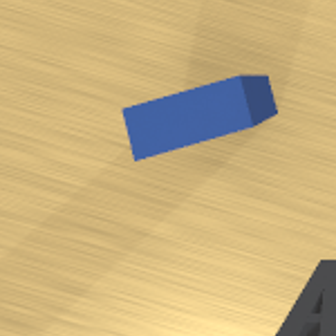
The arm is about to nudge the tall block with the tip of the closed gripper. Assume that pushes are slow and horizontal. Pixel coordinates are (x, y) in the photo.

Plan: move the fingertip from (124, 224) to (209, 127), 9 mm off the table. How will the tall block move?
It slides, and turns clockwise by about 15° (seen from above).
